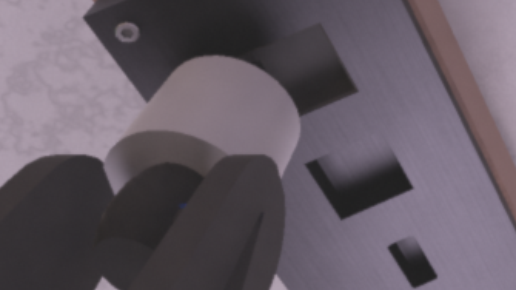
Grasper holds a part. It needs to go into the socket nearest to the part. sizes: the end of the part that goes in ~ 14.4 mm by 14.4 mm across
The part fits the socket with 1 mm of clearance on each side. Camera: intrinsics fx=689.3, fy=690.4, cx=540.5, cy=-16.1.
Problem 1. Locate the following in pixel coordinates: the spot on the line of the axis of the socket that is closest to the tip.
(298, 79)

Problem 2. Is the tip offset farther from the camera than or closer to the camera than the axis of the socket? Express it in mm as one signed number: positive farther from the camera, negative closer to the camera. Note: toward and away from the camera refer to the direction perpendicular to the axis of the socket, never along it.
4.4

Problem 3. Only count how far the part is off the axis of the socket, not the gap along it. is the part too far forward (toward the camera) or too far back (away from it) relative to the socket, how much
too far back, 4.4 mm

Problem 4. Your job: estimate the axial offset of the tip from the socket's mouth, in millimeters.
1.6 mm

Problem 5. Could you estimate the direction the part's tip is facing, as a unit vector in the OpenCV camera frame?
[0.01, -0.47, 0.88]

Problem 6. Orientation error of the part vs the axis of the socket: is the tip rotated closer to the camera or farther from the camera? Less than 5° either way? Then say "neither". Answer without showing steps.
Closer

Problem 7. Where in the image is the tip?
(247, 91)

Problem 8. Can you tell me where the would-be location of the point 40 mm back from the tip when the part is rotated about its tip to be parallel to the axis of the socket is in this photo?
(206, 237)

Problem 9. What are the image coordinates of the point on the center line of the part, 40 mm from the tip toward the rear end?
(142, 259)

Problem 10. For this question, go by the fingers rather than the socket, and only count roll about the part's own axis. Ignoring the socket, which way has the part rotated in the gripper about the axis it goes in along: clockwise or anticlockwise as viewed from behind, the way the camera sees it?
anticlockwise

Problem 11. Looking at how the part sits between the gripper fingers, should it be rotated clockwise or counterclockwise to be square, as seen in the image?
Clockwise

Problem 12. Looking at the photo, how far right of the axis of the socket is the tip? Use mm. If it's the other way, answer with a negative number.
-8.6

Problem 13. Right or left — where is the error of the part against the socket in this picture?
Left

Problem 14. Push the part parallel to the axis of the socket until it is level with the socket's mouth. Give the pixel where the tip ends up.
(249, 87)

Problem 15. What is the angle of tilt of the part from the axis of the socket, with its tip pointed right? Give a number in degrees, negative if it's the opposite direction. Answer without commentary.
11

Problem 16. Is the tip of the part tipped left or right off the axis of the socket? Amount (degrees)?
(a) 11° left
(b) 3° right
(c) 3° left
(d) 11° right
d

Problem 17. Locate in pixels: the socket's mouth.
(298, 75)
